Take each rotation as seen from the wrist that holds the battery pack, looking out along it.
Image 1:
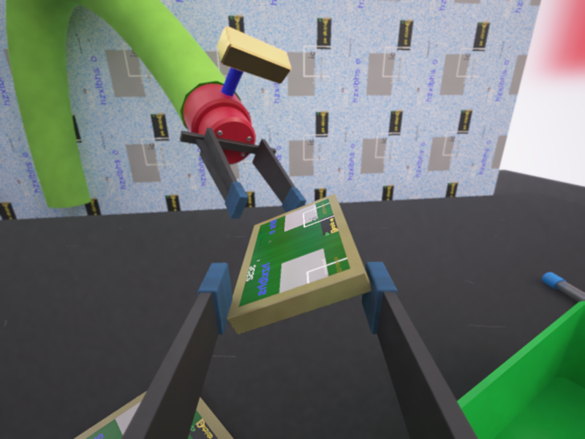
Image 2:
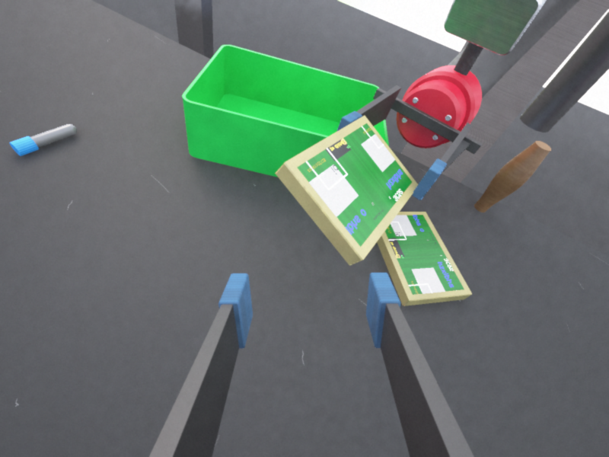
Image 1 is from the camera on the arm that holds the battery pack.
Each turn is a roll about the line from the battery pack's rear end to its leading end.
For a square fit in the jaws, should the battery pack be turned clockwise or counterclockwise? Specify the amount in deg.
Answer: clockwise, 23°
